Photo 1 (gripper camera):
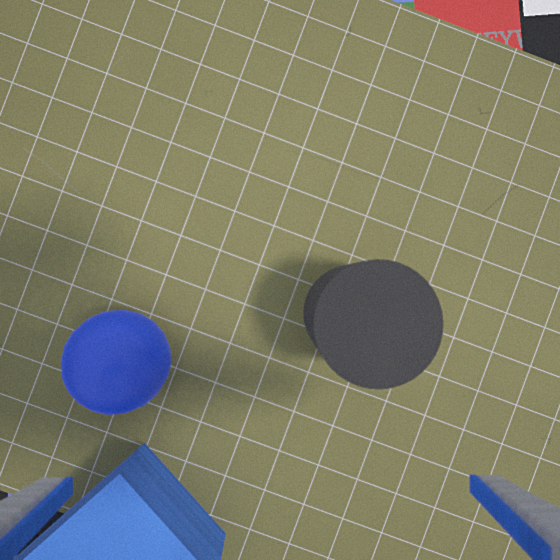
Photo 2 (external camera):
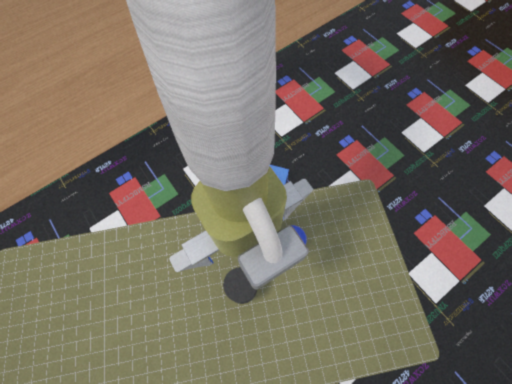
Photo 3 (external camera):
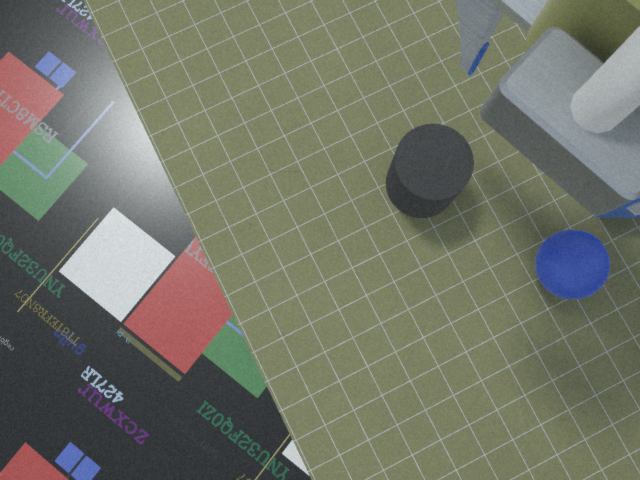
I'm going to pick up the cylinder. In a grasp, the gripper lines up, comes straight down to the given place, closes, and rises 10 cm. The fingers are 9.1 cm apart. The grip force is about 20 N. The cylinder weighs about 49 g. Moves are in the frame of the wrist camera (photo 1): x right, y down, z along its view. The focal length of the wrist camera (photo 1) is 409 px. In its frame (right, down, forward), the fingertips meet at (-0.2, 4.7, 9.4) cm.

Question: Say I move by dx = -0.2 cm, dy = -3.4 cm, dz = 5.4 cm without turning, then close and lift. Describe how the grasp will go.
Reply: A finger hits the cylinder on the way in.
